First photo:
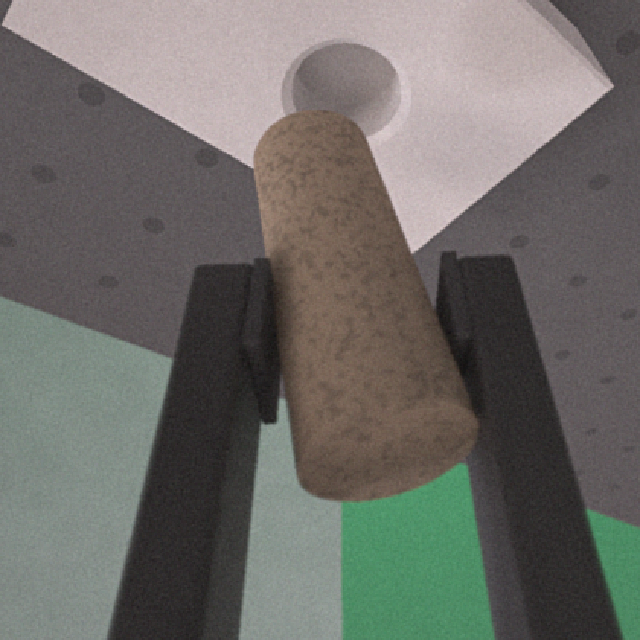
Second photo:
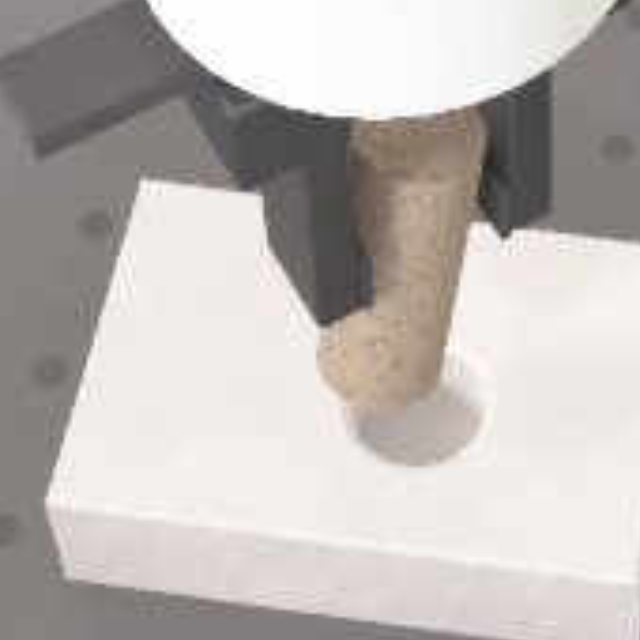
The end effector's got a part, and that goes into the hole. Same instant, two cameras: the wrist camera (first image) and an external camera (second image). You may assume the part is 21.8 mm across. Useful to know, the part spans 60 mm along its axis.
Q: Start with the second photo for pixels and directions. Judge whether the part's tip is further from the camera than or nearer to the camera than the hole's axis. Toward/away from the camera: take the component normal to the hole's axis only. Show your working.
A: The second photo: leading end at (380, 357), hole at (418, 400)
The first photo: leading end at (312, 160), hole at (347, 99)
Let g be the gap along the axis, d the offset away from the second photo's camera, and s the offset to the right in the second photo
s ≈ -6.0 mm
In the second photo it looks 7.8 mm out along the axis: 0.49 g + 0.87 d + 0.01 s = 7.8
In the first photo it looks 11.2 mm out along the axis: 0.52 g - 0.79 d + 0.34 s = 11.2
Solving: g = 21.1 mm, d = -2.9 mm
Final answer: Nearer

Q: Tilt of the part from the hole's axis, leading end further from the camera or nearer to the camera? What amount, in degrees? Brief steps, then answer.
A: If it were straight, the part would be seen about 30° from end-on
It's seen about 36° from end-on
Its tail end leans 36 - 30 = 6° further from the camera, so its leading end points nearer to the camera
Final answer: 6° nearer

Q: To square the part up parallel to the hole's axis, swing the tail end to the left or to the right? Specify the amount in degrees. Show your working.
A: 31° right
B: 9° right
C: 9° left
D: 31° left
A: Leading end at (380, 357)
50 mm back along its center line: (412, 171)
If it were straight, that would be at (365, 198)
The difference has a component of 49.1 px to the right
At about 6.28 px/mm, that's 49.1 / 6.28 = 7.8 mm
Its tail end leans asin(7.8 / 50) = 9° that way, so its leading end points to the left
Final answer: C
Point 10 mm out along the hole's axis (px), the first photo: (347, 125)
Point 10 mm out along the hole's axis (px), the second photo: (416, 372)
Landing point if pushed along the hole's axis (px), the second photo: (386, 418)
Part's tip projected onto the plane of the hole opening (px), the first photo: (316, 100)
